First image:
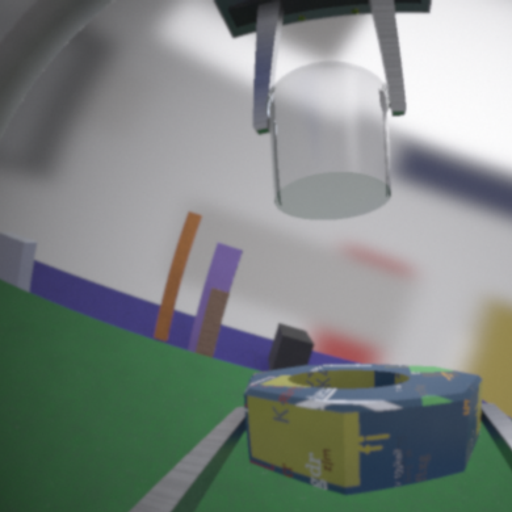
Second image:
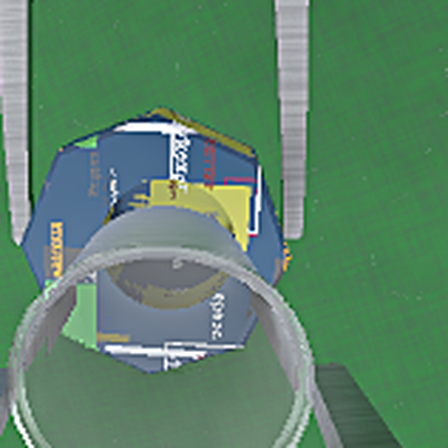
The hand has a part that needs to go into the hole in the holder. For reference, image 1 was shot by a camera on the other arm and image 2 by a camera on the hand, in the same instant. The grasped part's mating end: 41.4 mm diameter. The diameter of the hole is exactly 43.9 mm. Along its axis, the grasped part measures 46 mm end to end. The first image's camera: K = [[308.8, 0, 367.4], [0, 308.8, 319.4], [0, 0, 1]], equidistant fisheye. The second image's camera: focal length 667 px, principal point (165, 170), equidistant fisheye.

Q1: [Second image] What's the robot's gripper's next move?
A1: Tilt the part's back end 4 degrees to the left, pivoting on its leading end. Move the part 2.4 mm to the left and 9.6 mm away from the viewer. Then slide it straight in.
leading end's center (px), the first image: (333, 199)
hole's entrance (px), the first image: (348, 377)
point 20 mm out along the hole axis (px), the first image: (348, 322)
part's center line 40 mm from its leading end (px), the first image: (328, 114)
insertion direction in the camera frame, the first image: [0.00, 1.00, -0.03]
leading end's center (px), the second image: (163, 294)
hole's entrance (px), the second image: (167, 246)
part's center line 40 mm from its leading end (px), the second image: (160, 378)
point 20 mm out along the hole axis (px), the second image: (161, 267)
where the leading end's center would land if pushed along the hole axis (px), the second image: (182, 220)
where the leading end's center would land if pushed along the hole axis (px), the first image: (331, 381)
